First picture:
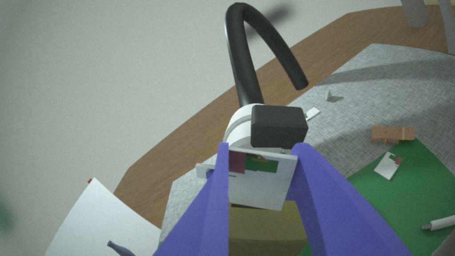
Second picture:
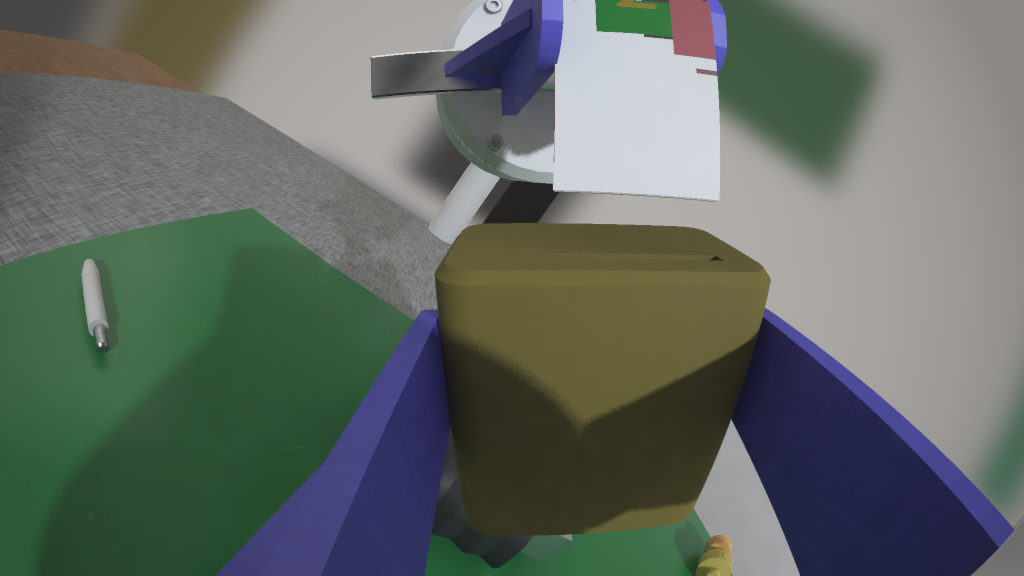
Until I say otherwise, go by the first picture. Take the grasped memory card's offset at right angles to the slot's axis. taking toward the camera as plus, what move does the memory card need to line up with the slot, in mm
-5.6 mm
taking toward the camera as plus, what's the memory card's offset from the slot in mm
+5.6 mm
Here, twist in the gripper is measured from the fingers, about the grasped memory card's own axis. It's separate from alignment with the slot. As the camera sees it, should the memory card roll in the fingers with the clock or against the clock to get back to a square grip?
against the clock
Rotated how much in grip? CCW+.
-16°
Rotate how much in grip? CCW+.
+16°
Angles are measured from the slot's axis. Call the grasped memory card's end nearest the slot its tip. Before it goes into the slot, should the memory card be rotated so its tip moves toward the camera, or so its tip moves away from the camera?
It should be rotated so its tip moves toward the camera.
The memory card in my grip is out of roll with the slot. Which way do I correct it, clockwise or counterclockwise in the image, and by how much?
Counterclockwise, by 8°.
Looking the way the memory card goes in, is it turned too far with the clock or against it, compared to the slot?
With it
